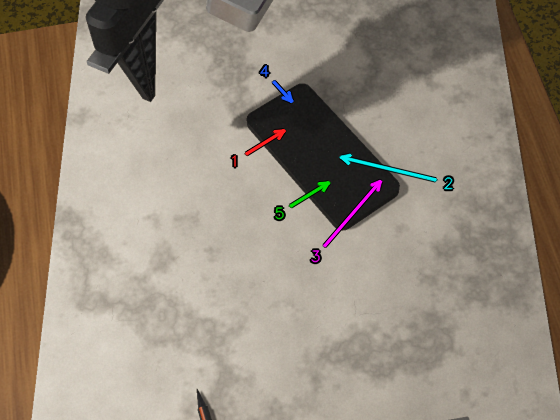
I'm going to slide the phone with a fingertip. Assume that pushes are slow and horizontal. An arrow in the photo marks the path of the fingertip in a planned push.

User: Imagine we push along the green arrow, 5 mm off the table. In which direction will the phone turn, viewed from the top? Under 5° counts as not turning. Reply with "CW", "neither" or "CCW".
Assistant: CCW
